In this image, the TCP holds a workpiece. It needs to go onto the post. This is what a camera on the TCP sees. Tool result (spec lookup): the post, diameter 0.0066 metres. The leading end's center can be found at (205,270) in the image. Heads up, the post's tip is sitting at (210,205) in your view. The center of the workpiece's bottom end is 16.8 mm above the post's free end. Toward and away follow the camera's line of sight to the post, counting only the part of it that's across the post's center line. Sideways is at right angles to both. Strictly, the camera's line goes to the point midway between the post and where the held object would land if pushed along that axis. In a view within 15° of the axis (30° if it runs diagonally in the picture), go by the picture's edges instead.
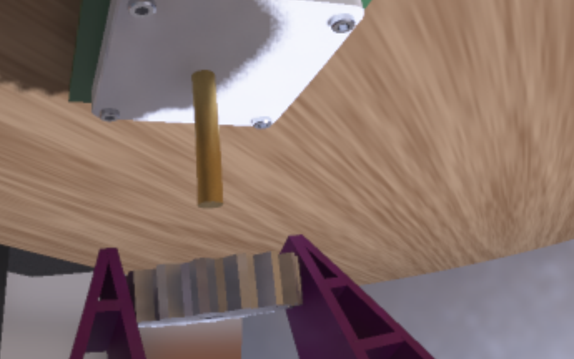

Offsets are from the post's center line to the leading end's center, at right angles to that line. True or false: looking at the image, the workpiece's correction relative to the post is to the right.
True
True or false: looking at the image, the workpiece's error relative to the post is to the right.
False
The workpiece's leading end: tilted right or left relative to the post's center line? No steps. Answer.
Left
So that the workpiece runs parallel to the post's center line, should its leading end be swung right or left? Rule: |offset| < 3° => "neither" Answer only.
Right
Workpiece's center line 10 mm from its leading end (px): (209,312)
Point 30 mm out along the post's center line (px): (210,326)
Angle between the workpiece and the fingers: 29°
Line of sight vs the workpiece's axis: 83°
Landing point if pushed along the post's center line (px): (204,203)
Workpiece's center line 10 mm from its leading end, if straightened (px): (205,312)
